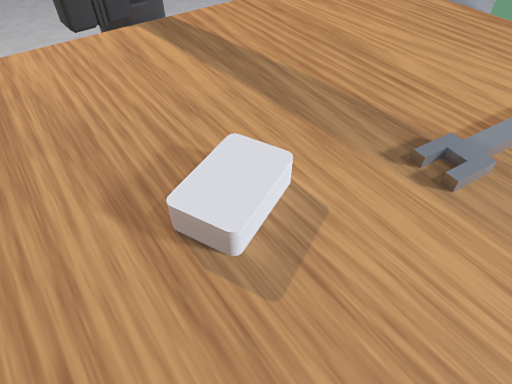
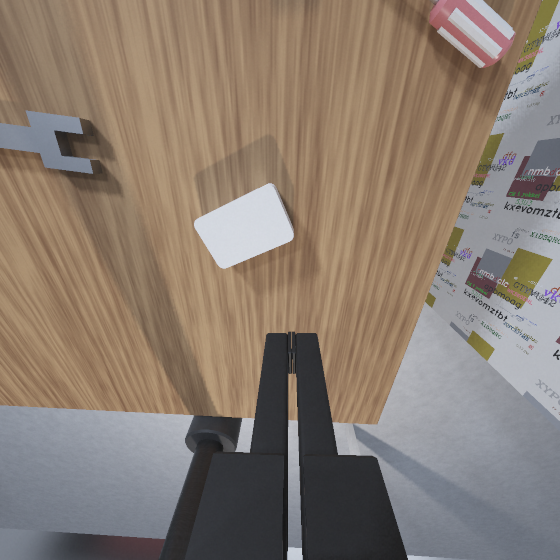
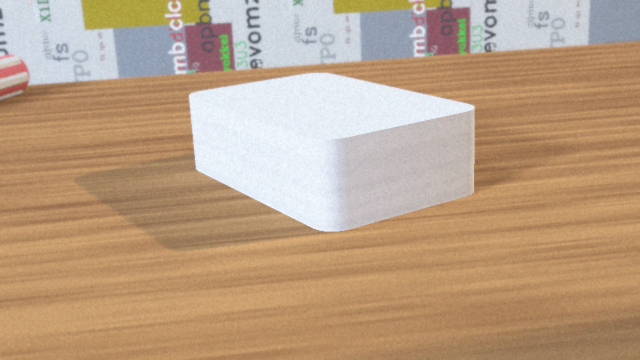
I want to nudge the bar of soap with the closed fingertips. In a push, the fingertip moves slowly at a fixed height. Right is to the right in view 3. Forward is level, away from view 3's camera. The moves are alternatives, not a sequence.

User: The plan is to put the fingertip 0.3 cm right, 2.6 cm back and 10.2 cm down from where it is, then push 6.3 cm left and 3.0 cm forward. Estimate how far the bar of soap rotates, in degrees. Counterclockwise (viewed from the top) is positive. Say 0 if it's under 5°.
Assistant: 23

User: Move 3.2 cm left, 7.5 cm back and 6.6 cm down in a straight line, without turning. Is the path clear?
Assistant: Yes.

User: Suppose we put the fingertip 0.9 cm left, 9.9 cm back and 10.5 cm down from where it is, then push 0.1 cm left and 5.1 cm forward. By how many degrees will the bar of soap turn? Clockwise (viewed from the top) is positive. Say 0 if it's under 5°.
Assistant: -31

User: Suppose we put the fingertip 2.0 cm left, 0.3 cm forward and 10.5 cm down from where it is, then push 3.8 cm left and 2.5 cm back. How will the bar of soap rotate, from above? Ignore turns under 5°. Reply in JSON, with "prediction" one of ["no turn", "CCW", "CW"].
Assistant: {"prediction": "CCW"}

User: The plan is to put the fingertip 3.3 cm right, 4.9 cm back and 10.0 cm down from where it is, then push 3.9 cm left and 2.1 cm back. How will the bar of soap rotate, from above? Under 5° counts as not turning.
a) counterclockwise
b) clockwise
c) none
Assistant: b

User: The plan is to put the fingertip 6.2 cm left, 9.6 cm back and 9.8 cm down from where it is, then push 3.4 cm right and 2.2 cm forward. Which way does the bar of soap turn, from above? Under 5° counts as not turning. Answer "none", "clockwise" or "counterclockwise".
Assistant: counterclockwise

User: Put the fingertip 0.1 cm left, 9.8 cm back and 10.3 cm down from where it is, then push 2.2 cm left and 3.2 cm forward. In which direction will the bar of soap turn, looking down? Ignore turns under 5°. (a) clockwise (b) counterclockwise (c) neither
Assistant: c

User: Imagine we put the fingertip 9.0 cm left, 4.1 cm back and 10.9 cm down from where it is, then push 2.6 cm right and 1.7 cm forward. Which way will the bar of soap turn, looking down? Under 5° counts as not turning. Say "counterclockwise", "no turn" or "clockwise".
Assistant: clockwise
